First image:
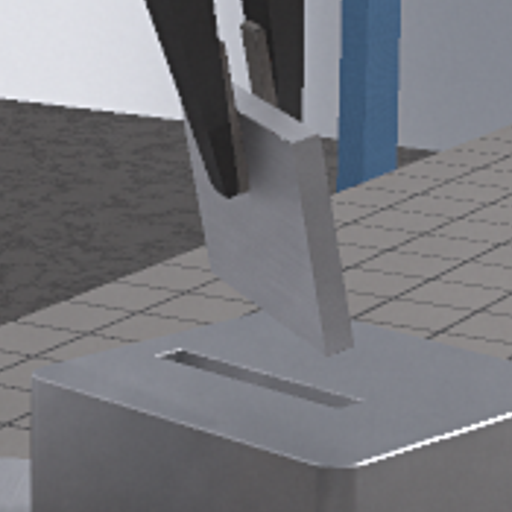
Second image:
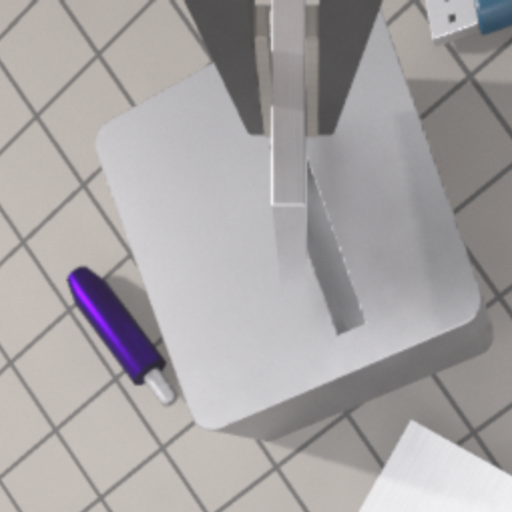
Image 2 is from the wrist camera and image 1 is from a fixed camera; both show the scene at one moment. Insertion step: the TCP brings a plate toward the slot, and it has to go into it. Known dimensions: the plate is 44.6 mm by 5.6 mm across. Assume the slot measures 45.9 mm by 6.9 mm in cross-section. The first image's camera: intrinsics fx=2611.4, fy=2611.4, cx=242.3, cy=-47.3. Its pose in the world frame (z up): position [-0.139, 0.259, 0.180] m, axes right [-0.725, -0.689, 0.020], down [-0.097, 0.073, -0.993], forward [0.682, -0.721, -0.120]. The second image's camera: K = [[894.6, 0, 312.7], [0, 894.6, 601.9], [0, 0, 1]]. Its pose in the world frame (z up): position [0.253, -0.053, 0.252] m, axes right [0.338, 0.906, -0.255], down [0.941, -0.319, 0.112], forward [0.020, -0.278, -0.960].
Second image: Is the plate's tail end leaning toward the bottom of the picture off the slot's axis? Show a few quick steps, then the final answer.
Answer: Leading end at (294, 186)
30 mm back along its center line: (290, 108)
If it were straight, that would be at (248, 130)
The difference has a component of 20.5 px toward the top of the picture
At about 5.86 px/mm, that's 20.5 / 5.86 = 3.5 mm
Its tail end leans asin(3.5 / 30) = 7° that way, so its leading end points toward the bottom of the picture
=> no

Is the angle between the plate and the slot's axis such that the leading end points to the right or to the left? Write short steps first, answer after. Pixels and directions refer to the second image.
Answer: Leading end at (294, 186)
30 mm back along its center line: (290, 108)
If it were straight, that would be at (248, 130)
The difference has a component of 40.5 px to the right
At about 5.33 px/mm, that's 40.5 / 5.33 = 7.6 mm
Its tail end leans asin(7.6 / 30) = 15° that way, so its leading end points to the left
=> left

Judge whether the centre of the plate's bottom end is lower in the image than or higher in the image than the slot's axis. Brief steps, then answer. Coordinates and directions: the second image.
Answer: Leading end at (294, 186), slot at (317, 233)
Gap along the axis ≈ 14.2 mm
Pushed straight in, it lands at (311, 206)
Its miss has a component of 27.0 px toward the top of the picture
Scale that way ≈ 4.56 px/mm
Offset = 27.0 / 4.56 = 5.9 mm
=> higher

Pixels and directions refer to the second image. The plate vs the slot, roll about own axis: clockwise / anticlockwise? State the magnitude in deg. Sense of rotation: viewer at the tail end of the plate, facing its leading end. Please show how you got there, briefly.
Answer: Across its leading end, its midline runs from (280, 186) to (307, 186)
Matched to the slot, that would run from (281, 190) to (306, 181)
So it's rolled about 20° clockwise
=> clockwise, 20°
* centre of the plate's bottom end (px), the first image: (280, 308)
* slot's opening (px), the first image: (256, 377)
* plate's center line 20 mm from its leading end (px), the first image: (263, 209)
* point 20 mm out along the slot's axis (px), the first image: (259, 270)
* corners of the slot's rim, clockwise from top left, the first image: (155, 355), (181, 348), (363, 400), (338, 408)
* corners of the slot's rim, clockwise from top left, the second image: (269, 145), (297, 130), (365, 322), (337, 334)
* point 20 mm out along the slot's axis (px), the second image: (293, 206)
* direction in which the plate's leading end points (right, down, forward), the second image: [0.00, 0.00, 1.00]
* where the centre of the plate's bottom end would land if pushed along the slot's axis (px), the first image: (278, 385)

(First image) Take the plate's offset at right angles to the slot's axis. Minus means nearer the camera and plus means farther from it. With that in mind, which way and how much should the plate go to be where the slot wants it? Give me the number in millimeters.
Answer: +4.6 mm

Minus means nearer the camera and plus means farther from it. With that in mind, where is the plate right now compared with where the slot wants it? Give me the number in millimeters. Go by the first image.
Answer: -4.6 mm

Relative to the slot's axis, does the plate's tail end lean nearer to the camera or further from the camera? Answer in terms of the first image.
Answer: nearer

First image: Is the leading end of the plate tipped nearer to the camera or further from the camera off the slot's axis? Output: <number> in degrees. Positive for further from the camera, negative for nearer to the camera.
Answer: 13

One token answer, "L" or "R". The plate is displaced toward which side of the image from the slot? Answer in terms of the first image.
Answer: R

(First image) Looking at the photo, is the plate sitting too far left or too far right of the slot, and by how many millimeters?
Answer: Too far right, 4.0 mm
